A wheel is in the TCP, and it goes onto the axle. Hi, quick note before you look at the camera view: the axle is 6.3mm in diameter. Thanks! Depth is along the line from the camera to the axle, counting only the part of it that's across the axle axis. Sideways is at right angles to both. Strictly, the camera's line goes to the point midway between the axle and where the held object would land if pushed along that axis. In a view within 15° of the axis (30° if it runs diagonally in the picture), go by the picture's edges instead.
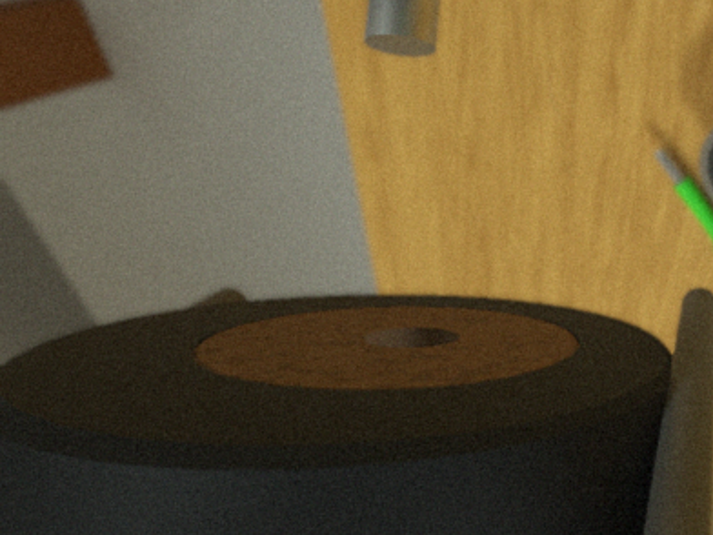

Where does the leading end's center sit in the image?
[413, 337]
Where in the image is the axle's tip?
[401, 46]
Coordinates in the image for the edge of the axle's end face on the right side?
[436, 50]
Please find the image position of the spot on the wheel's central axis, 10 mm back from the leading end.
[391, 458]
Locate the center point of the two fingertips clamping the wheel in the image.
[473, 368]
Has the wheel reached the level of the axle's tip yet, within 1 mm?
No
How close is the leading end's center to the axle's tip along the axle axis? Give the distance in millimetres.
27.7 mm
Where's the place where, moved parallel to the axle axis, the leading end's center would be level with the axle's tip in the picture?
[437, 42]
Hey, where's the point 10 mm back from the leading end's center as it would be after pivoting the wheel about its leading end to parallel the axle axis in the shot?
[403, 462]
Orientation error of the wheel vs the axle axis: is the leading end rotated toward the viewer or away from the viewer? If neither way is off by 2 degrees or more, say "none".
Toward
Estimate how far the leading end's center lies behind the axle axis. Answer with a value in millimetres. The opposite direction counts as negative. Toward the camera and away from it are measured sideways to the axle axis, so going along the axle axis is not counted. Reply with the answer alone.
-2.4
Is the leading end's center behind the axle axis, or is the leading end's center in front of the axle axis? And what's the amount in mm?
In front, 2.4 mm
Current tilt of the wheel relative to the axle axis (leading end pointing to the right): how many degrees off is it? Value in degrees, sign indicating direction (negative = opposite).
+5
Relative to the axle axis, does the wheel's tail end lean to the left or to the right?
Left
